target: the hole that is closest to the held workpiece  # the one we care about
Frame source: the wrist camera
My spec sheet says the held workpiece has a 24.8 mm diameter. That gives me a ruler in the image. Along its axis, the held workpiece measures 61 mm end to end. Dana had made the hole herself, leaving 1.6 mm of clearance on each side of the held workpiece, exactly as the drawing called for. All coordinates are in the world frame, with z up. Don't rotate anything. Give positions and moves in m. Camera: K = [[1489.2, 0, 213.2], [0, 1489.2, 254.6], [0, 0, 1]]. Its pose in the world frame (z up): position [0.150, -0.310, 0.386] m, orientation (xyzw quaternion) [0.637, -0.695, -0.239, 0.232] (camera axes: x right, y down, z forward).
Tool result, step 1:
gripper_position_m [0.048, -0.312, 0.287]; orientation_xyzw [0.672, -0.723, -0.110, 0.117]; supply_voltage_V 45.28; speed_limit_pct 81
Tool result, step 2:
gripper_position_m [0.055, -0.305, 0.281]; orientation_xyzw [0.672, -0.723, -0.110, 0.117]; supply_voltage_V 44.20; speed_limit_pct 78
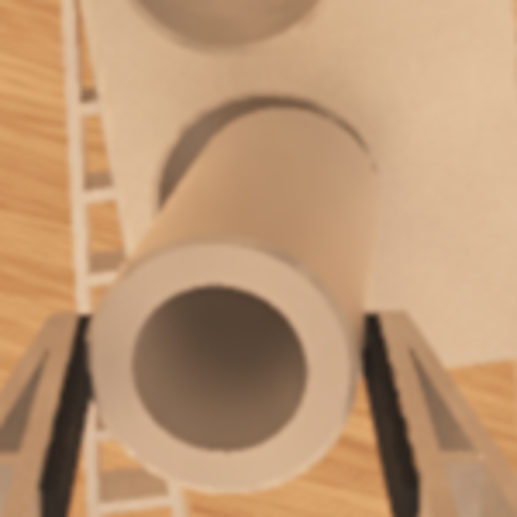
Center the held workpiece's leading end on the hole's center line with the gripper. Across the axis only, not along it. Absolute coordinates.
[0.055, -0.303, 0.281]
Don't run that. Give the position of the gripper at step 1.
[0.048, -0.312, 0.287]
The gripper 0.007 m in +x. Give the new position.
[0.062, -0.305, 0.281]
